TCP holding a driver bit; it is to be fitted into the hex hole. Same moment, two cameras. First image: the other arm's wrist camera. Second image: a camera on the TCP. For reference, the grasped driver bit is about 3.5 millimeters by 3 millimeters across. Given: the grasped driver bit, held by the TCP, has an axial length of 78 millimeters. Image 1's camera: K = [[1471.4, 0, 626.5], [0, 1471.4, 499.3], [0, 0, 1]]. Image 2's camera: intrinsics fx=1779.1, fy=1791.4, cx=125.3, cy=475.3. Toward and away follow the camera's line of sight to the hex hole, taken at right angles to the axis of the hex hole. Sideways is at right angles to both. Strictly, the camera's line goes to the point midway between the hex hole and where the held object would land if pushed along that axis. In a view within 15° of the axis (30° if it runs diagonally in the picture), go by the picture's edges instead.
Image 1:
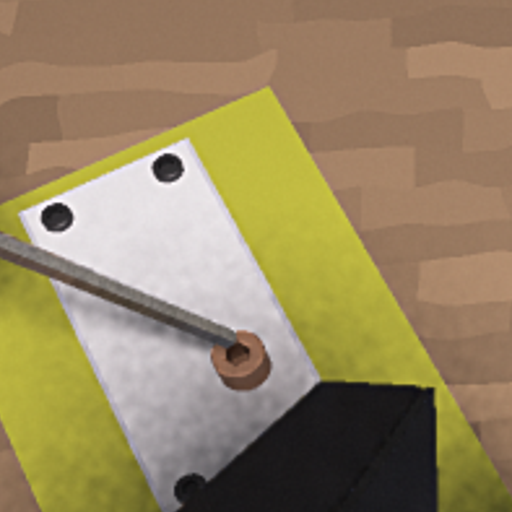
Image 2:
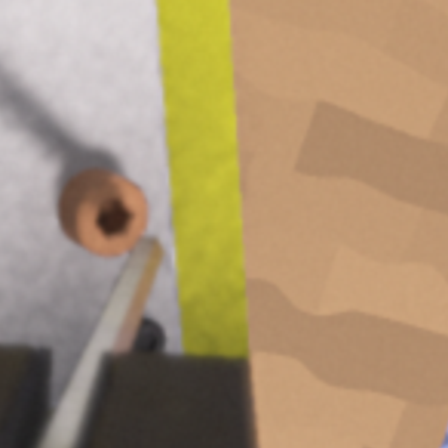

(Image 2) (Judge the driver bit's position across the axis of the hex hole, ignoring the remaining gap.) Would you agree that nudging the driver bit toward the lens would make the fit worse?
No

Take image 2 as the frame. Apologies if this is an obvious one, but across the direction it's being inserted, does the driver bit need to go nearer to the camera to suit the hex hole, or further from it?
nearer

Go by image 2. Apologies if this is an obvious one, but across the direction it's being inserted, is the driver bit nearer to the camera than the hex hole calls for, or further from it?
further

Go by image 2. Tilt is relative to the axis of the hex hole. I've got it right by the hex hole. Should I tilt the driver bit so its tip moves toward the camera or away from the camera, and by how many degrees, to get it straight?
Tip toward the camera, 31°

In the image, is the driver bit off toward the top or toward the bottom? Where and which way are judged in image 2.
Bottom

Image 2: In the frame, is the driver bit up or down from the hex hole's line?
It's down from the line in the frame.
